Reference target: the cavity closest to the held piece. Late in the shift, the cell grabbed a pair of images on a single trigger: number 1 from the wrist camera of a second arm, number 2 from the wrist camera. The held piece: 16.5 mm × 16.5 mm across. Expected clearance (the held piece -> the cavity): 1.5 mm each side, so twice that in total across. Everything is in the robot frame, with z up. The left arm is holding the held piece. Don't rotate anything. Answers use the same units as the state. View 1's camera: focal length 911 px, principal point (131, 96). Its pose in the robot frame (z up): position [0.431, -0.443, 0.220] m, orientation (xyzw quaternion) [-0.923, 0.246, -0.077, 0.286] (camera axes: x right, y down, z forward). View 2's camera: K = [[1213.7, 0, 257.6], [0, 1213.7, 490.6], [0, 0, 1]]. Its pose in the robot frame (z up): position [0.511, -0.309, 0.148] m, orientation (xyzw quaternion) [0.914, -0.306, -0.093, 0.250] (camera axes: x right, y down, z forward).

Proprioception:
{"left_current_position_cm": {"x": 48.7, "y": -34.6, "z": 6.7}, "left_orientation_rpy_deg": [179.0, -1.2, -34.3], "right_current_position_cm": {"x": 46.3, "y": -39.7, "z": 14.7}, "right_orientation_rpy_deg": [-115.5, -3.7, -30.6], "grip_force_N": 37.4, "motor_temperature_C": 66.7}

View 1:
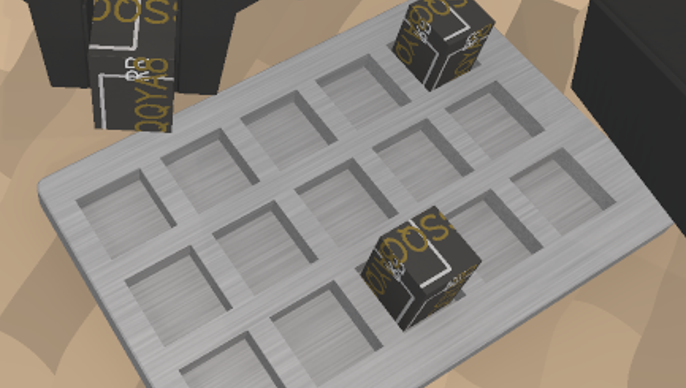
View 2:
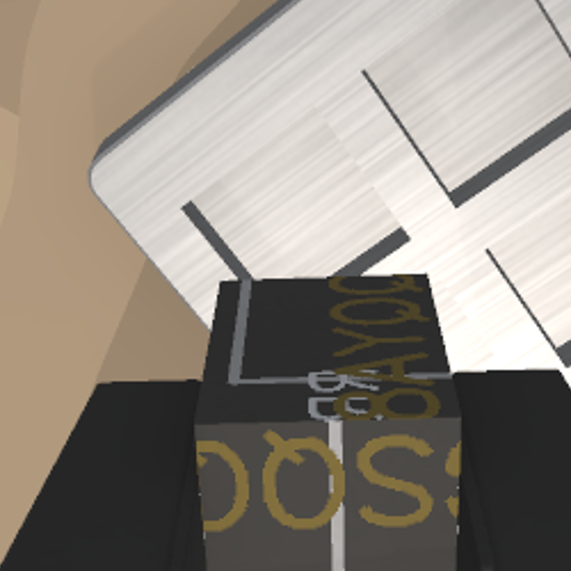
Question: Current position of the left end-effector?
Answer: {"x": 48.7, "y": -34.6, "z": 6.7}

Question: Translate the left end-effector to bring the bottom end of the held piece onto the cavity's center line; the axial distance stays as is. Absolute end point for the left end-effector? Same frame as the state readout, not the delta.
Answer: {"x": 48.3, "y": -34.8, "z": 6.7}

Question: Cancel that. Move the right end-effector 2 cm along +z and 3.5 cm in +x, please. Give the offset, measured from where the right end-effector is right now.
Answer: {"x": 3.5, "y": 0.0, "z": 2.0}
